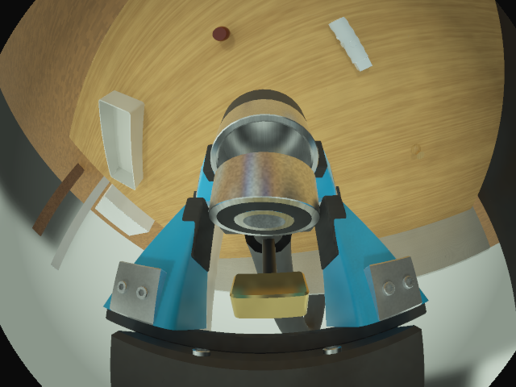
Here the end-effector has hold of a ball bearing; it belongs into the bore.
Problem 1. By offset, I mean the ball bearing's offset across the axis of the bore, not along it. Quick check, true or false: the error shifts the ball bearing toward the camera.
False
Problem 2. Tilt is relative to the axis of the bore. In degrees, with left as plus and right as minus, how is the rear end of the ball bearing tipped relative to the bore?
+2.2°
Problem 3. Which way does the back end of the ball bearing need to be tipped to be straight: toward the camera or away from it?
The back end needs to be tipped toward the camera.
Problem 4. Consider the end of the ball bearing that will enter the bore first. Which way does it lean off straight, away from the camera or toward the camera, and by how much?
Toward the camera, 13.3°
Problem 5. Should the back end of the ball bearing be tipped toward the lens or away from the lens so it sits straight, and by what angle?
Toward the lens, 13.3°
